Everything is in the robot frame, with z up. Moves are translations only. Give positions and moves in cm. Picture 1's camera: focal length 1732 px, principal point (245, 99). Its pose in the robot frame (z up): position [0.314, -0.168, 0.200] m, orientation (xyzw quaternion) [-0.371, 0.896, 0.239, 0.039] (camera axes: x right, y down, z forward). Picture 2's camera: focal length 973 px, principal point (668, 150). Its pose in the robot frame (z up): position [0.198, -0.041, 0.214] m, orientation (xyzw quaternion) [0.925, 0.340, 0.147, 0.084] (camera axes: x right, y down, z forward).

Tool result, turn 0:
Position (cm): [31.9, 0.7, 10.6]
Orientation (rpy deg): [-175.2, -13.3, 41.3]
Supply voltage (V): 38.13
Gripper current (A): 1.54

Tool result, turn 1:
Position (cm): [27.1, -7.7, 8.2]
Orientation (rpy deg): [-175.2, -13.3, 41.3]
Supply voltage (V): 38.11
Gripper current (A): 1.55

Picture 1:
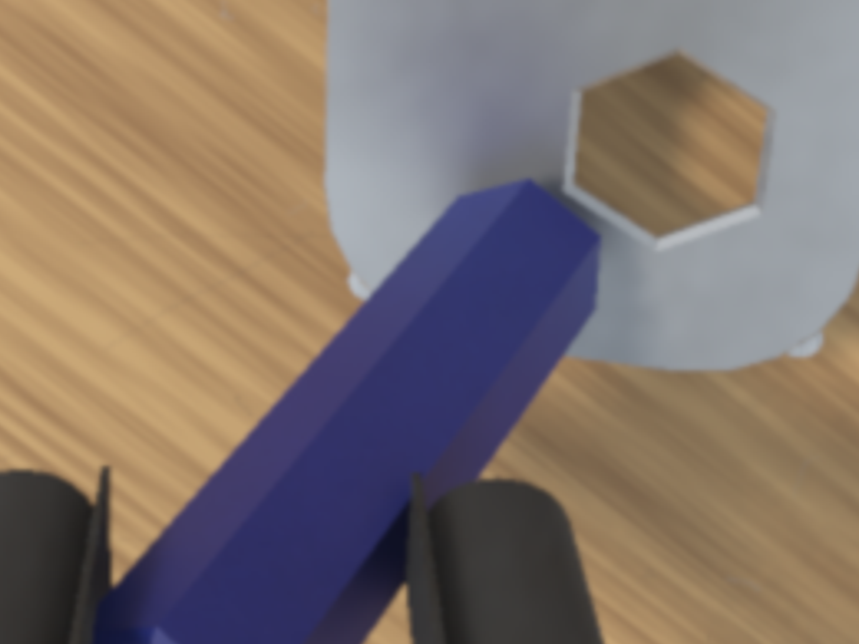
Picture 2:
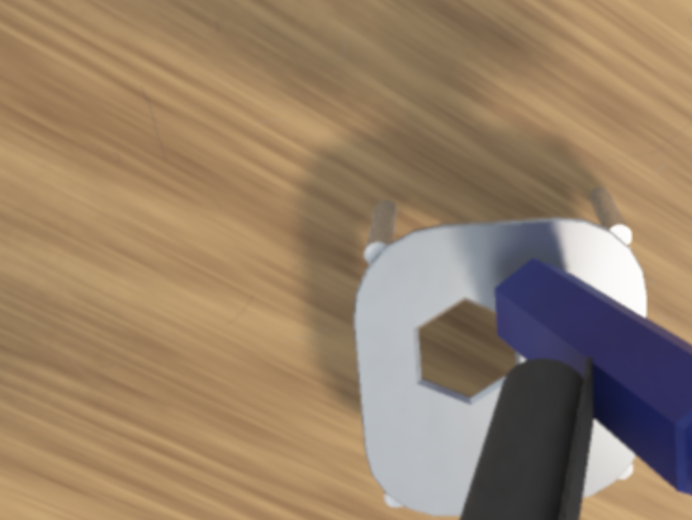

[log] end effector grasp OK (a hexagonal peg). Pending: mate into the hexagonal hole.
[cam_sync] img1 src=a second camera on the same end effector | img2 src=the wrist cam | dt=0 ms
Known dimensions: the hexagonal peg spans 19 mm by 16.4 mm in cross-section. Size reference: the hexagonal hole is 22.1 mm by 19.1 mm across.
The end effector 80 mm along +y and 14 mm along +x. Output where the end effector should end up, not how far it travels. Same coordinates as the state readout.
[28.5, 0.3, 8.2]
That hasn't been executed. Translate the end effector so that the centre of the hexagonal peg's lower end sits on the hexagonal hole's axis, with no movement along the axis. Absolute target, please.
[26.9, -9.4, 8.2]
